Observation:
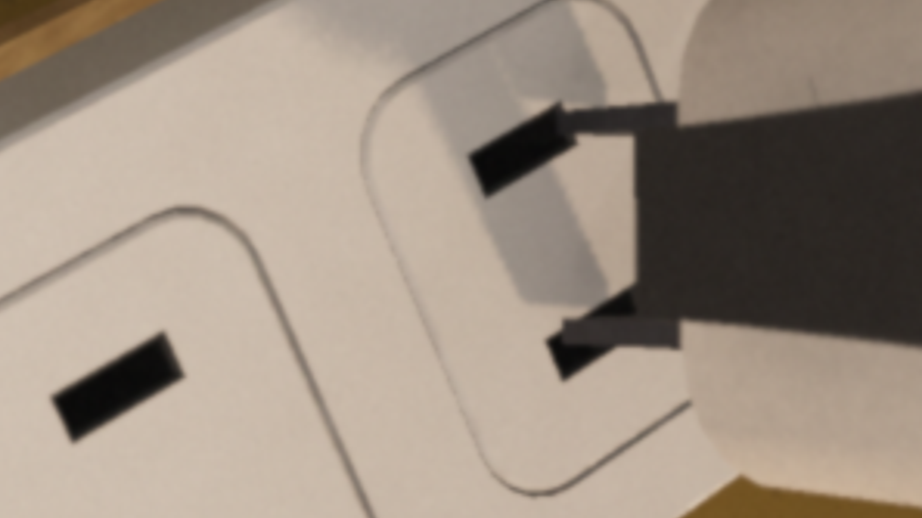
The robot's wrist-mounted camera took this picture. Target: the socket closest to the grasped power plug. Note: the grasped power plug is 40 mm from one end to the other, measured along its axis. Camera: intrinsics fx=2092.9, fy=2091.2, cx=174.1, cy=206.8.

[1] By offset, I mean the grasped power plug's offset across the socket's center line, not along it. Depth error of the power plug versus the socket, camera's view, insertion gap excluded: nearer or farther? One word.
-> farther

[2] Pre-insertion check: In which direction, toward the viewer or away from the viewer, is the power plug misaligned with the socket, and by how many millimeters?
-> Away from the viewer, 2 mm

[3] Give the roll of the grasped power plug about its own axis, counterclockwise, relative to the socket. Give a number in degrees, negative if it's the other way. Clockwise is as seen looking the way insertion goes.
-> -26

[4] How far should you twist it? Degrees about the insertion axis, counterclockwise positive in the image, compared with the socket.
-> +26

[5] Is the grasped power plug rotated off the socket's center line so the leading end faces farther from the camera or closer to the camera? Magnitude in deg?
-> closer, 4°

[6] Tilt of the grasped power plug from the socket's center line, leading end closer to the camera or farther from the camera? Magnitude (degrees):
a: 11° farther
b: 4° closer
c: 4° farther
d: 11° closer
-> b

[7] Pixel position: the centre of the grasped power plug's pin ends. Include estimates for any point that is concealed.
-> [595, 226]

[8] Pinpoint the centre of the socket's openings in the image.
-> [561, 241]

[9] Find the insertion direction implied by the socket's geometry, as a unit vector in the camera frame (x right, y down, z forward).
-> [-0.44, 0.01, 0.90]

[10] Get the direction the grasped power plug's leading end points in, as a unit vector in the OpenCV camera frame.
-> [-0.50, 0.02, 0.87]

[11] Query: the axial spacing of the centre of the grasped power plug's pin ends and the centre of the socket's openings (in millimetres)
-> 1 mm

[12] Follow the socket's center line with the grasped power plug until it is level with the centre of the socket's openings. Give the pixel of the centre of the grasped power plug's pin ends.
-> [582, 226]
